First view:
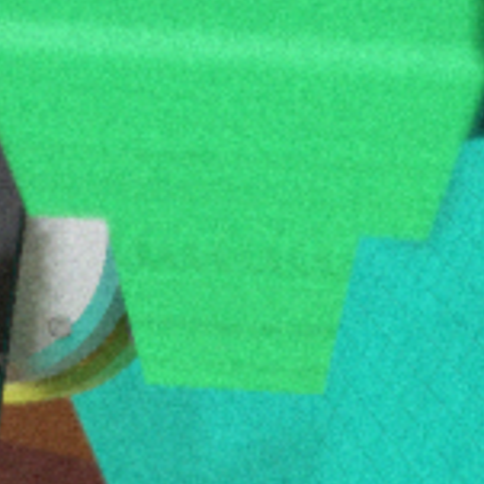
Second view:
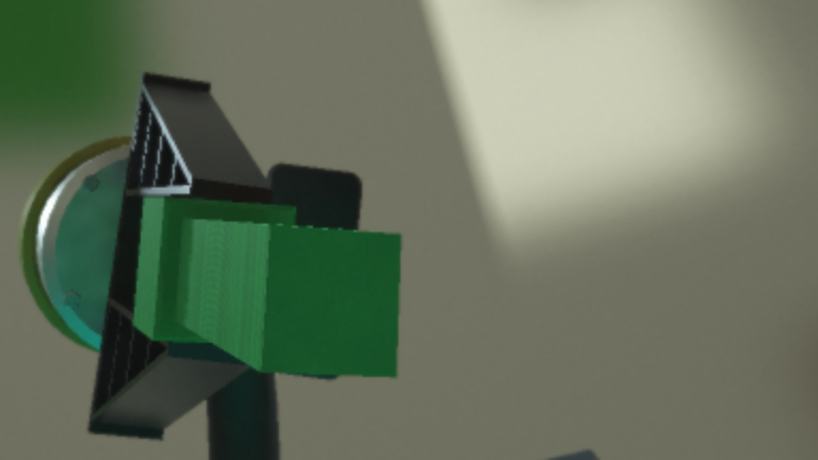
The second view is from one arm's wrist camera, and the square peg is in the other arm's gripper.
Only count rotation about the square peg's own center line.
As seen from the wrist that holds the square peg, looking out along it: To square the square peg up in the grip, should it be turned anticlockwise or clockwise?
anticlockwise
